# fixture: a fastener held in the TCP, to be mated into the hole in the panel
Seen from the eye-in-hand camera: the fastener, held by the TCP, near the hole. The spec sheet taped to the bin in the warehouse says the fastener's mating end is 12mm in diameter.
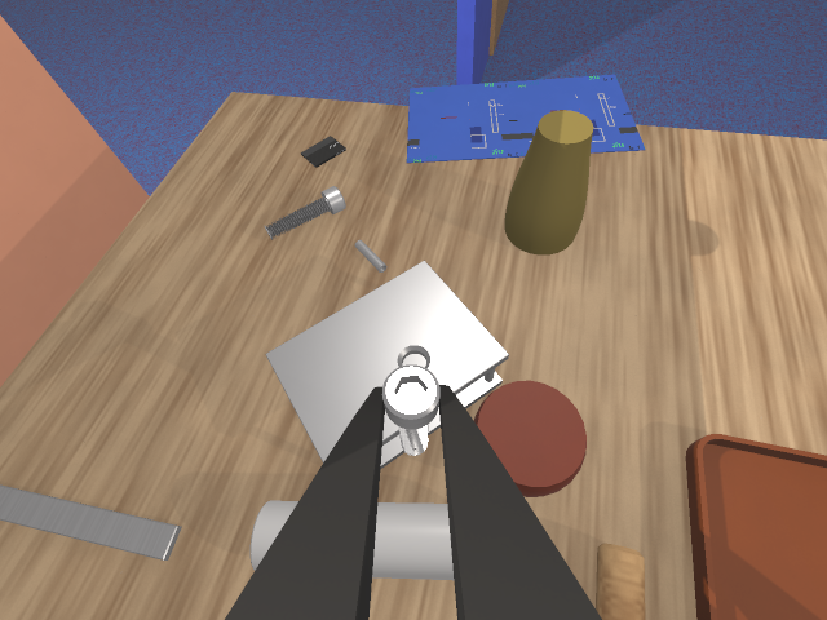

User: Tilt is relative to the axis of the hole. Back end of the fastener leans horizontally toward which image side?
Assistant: Right
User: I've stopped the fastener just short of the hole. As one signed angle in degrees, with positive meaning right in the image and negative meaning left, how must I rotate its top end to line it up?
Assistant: -4°
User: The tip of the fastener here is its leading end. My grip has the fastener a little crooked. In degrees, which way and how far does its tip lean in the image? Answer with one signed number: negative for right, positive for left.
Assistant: 4°
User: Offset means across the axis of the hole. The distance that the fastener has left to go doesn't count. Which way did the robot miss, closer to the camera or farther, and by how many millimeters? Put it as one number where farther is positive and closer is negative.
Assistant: -41.4 mm
